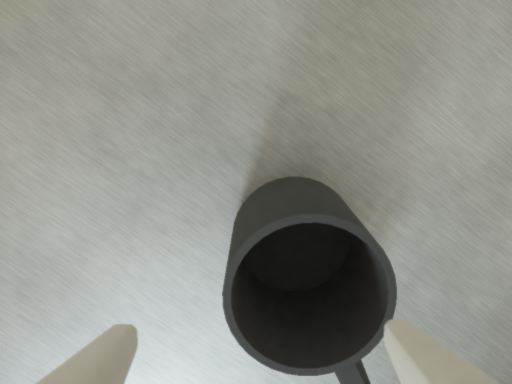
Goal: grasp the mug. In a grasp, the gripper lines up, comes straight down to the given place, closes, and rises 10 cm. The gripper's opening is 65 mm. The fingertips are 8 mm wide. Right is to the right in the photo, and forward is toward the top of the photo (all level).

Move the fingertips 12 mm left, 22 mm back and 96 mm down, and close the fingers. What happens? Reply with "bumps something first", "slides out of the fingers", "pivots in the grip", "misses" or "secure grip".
secure grip
